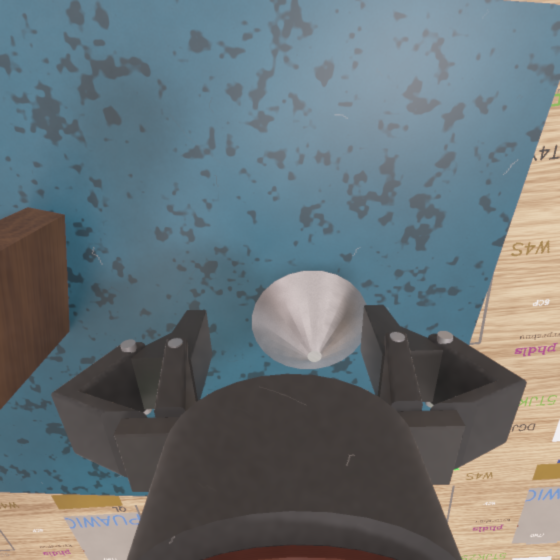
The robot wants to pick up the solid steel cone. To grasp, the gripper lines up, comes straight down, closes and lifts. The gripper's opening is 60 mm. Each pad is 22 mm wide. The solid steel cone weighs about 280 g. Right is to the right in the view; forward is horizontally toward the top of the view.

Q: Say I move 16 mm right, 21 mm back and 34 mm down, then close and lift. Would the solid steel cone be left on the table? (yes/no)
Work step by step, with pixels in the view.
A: Open fingertips: [256, 327] and [375, 324]
Their height above the table: 19 mm
Way in: clear.
The fingers overlap it by 11 mm from their tips.
They meet a corner or a slope.
That's too steep for friction to hold.
Answer: yes

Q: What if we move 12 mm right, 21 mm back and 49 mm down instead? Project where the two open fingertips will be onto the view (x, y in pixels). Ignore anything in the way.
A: [249, 313] and [361, 310]
